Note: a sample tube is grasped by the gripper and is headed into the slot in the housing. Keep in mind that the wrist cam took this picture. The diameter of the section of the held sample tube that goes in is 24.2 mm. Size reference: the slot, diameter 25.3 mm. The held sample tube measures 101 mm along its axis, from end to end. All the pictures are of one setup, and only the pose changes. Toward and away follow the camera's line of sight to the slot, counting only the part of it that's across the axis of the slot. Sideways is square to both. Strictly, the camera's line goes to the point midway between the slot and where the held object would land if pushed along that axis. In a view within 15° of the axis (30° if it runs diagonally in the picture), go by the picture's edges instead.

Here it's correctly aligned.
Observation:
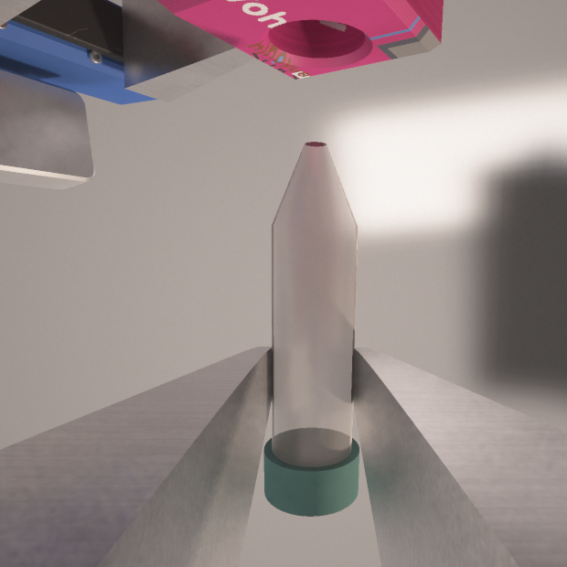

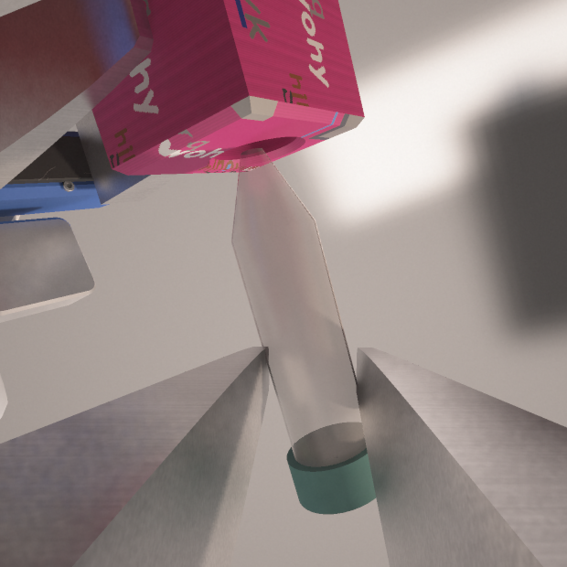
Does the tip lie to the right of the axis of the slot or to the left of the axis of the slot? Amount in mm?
1.3 mm left

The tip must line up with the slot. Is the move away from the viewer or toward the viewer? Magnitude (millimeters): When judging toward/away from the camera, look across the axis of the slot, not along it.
9.3 mm away

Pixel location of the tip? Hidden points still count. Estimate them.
(251,151)

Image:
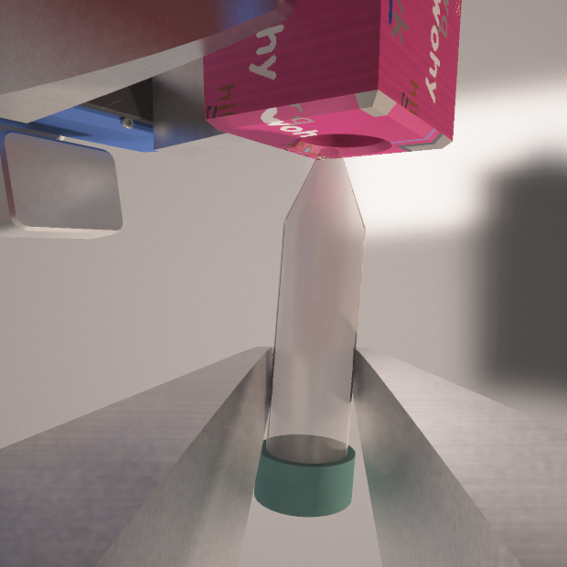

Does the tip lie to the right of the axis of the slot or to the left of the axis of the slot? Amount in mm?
3.1 mm left

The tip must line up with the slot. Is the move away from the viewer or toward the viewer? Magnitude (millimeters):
0.3 mm away

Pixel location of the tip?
(330,151)

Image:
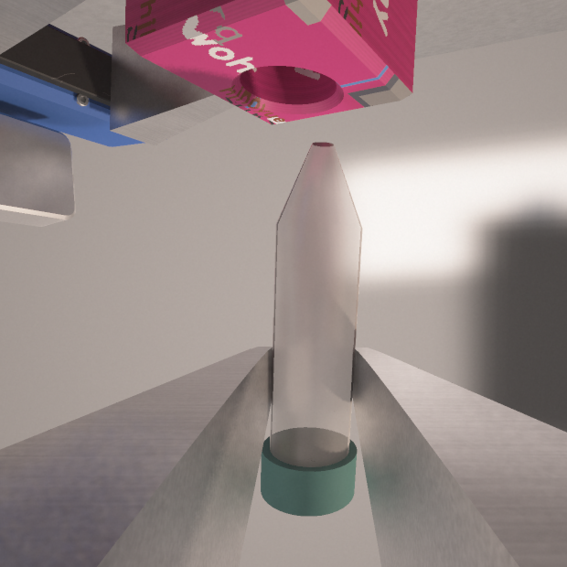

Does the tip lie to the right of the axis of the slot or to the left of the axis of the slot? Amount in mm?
9.7 mm right

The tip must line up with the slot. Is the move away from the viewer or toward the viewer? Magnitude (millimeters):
2.0 mm toward

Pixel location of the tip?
(323,144)

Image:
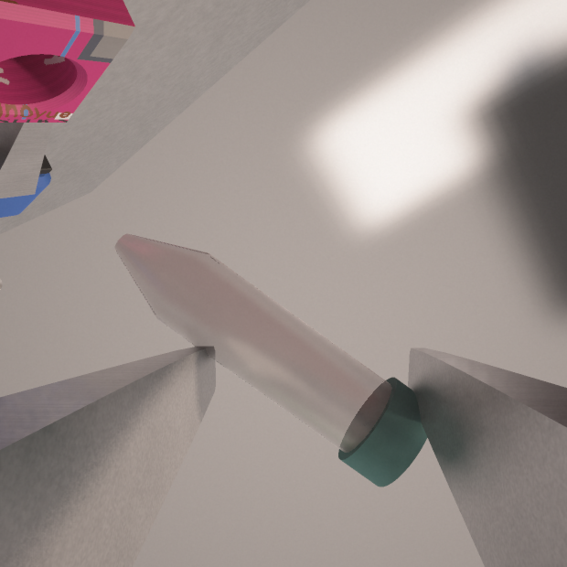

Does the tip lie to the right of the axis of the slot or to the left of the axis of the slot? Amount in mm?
2.5 mm right

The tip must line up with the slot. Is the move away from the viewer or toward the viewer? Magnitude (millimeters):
2.1 mm away

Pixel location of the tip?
(122,242)
